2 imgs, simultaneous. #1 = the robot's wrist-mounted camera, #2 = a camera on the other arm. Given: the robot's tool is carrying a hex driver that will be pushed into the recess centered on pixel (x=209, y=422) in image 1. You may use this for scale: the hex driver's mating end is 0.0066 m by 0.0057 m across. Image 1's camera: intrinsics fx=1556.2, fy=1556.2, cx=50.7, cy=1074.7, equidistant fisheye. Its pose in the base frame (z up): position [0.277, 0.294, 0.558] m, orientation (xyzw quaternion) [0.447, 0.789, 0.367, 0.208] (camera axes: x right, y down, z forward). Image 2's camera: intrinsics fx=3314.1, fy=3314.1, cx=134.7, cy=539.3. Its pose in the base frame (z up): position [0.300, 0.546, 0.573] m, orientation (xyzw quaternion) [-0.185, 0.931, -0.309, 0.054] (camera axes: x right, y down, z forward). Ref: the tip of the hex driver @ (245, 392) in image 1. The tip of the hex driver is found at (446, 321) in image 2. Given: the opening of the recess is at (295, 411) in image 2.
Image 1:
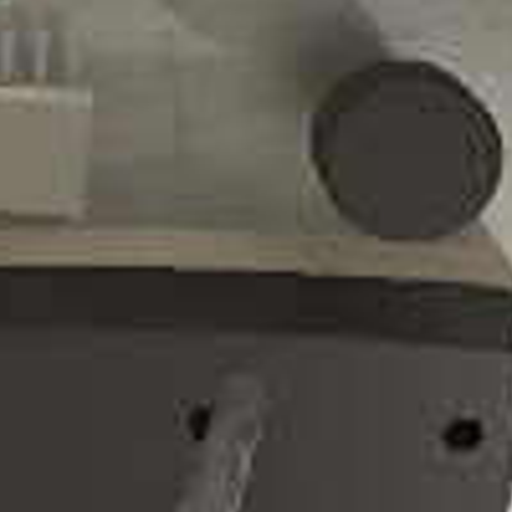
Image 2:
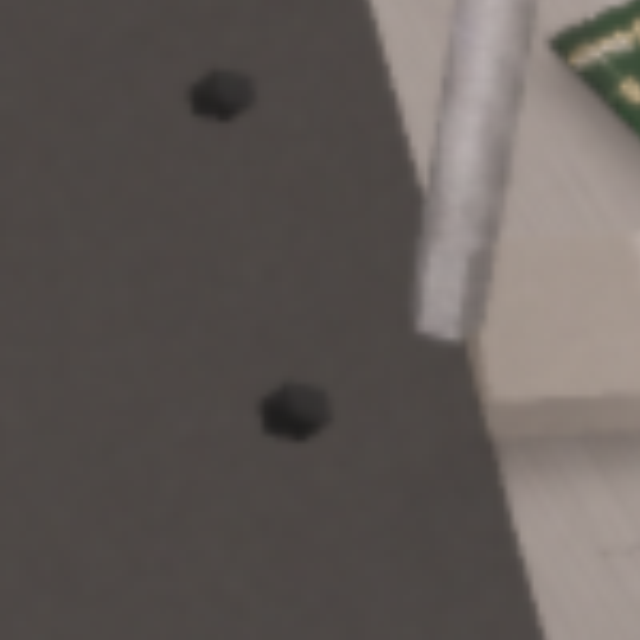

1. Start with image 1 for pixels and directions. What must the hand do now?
Swing the hex driver's tail end 9.4° to the right and 14.1° further from the camera, pivoting on its tip. Move the hex driver 5.8 mm to the left and 12.6 mm further from the camera. Then slide it straight in.
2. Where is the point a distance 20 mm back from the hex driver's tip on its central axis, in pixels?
(229, 442)
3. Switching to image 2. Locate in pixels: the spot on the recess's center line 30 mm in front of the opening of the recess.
(269, 189)
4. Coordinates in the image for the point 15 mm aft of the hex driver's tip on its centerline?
(468, 176)
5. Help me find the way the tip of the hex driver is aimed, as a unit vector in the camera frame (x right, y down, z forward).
[-0.06, 0.75, 0.65]
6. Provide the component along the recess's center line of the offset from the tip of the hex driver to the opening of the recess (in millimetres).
12.6
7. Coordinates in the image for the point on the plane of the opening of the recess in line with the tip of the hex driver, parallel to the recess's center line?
(451, 410)
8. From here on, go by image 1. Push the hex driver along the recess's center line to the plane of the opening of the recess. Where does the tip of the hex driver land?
(236, 348)
